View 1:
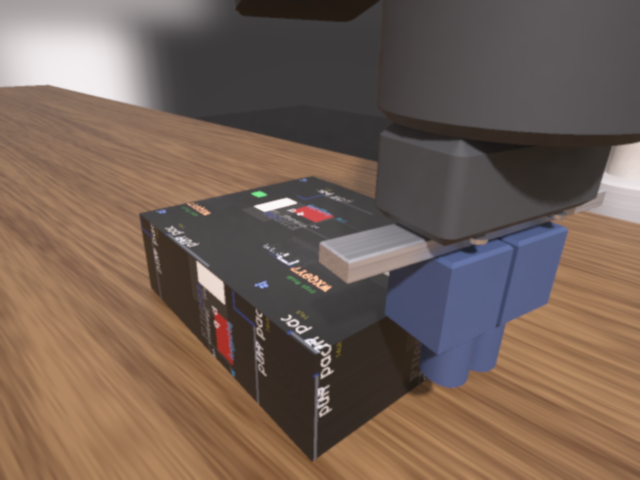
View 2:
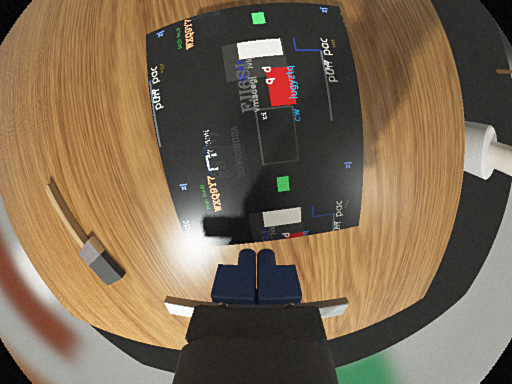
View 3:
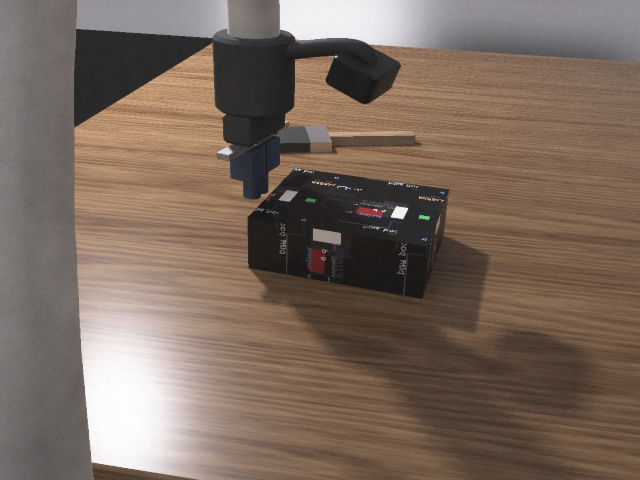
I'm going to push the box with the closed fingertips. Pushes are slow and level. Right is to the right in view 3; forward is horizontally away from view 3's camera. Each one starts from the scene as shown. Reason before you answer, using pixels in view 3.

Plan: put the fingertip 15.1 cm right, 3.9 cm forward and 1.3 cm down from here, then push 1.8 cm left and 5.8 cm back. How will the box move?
Center of mass: [352, 227]
Path: [414, 194] to [402, 219]
Looking along the push, its line passes 3.8 cm left of the center of mass.
Pushing on the left turns it clockwise.
Answer: It slides, and turns clockwise by about 20° (seen from above).

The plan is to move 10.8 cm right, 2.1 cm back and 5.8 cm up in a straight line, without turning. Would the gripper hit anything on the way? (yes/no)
Path of the gripper's tip: [256, 193] to [380, 144]
Height above the table: 3.4 cm to 9.2 cm
After 1.6 cm, a finger hits the box at [282, 181].
Answer: yes

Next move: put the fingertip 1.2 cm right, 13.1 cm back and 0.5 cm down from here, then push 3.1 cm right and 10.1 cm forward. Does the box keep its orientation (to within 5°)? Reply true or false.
Center of mass: [352, 227]
Path: [258, 268] to [302, 213]
Looking along the push, its line passes 4.6 cm left of the center of mass.
Pushing on the left turns it clockwise.
Answer: false

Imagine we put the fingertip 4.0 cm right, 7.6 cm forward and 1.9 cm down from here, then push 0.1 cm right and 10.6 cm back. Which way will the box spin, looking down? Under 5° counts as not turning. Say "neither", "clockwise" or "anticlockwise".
Center of mass: [352, 227]
Path: [301, 183] to [299, 228]
Looking along the push, its line passes 4.6 cm right of the center of mass.
Pushing on the right turns it counterclockwise.
Answer: anticlockwise

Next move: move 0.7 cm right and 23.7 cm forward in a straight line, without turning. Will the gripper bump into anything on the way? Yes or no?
Path of the gripper's tip: [256, 193] to [278, 117]
Height above the table: 3.4 cm to 3.4 cm
Nothing is in the way.
Answer: No

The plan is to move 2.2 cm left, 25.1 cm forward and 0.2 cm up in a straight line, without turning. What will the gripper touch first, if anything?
Path of the gripper's tip: [256, 193] to [254, 112]
Height above the table: 3.4 cm to 3.6 cm
Nothing is in the way.
Answer: Nothing
